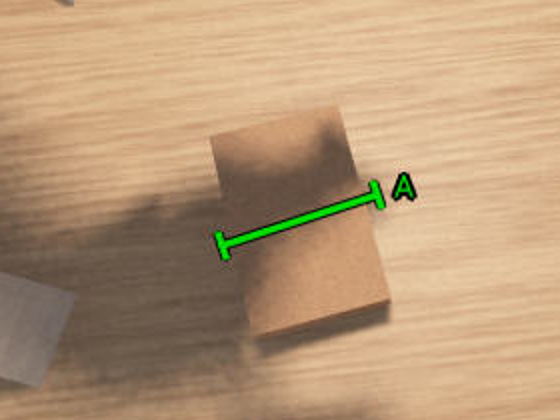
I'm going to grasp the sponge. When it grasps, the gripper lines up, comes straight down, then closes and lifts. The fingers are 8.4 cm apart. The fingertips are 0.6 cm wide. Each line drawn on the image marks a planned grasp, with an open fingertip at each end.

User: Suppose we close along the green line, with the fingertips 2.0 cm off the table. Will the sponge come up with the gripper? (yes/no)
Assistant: yes
